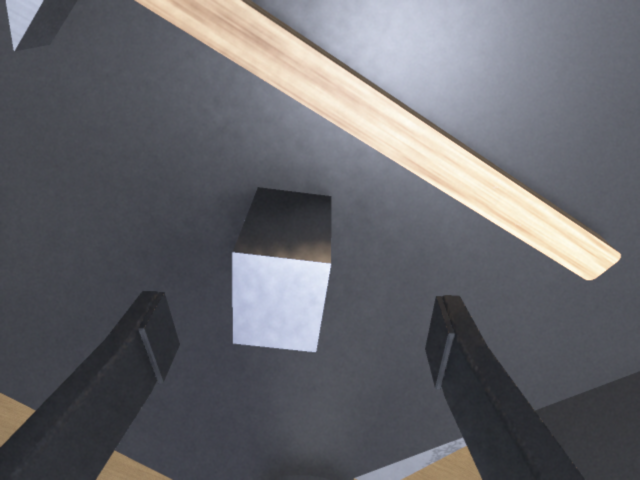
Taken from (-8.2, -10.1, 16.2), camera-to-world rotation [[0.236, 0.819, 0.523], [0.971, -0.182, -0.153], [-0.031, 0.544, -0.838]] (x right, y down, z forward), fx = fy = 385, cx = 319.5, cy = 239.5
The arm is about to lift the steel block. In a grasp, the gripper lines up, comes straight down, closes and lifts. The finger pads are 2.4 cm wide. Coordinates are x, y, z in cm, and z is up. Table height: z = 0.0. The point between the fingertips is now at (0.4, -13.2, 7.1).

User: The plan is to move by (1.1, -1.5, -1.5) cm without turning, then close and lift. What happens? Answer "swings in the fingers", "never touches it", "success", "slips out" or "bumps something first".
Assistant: never touches it

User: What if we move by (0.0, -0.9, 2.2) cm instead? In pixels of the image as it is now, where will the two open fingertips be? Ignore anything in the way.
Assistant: (115, 380) and (412, 386)

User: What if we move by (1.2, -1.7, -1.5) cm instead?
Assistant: (159, 319) and (377, 322)

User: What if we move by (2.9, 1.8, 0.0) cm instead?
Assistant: (252, 368) and (487, 373)

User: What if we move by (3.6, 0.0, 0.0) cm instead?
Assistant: (214, 386) and (438, 391)
